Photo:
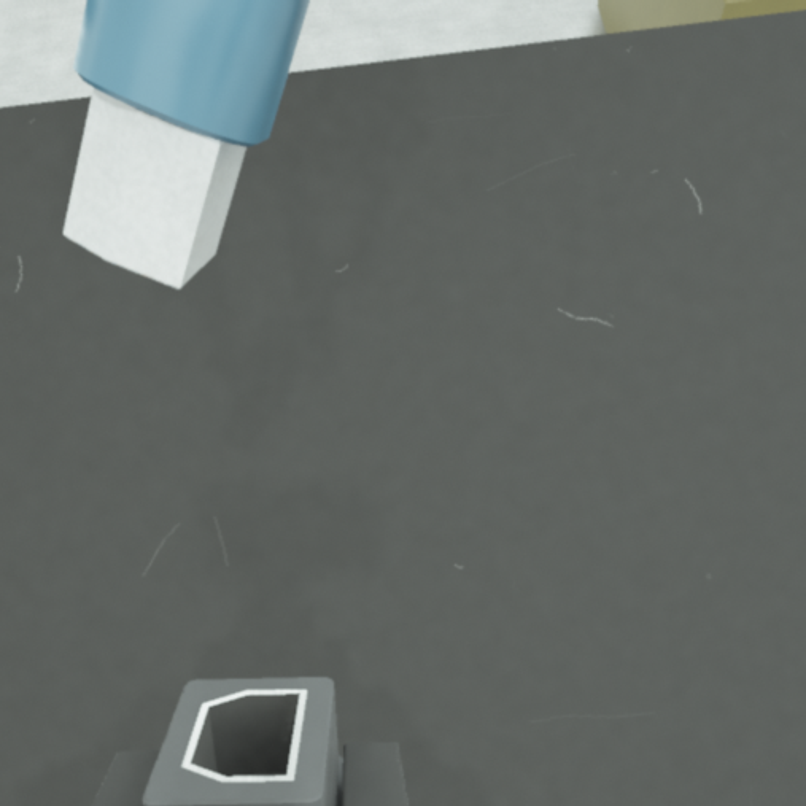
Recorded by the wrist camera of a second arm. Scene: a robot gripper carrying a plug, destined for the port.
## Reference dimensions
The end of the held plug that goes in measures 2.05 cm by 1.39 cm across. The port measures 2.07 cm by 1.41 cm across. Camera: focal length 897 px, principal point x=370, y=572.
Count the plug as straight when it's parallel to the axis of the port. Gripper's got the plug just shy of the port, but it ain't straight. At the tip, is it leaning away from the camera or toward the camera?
Away
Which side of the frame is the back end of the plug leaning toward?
Right
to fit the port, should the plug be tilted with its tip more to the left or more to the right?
right
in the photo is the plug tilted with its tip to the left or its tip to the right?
left
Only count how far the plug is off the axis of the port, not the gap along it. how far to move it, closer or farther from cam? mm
closer, 1.8 mm
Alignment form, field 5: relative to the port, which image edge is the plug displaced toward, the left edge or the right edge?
Left edge
